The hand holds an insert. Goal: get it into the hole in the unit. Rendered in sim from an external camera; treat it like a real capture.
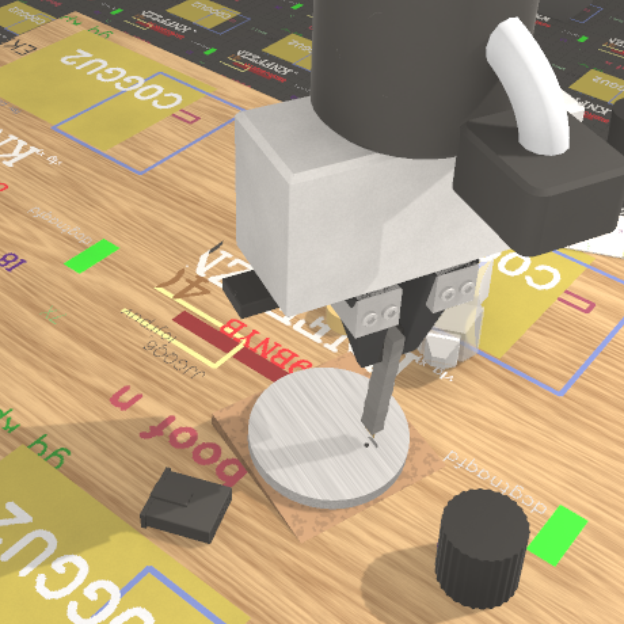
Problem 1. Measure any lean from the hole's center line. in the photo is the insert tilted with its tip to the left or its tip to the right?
left
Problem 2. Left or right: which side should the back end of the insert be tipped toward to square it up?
Left
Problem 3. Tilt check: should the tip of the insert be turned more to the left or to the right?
right
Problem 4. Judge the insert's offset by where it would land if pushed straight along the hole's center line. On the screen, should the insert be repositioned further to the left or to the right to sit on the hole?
It should be repositioned further to the right.
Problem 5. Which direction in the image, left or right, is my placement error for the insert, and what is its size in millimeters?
Left, 2 mm
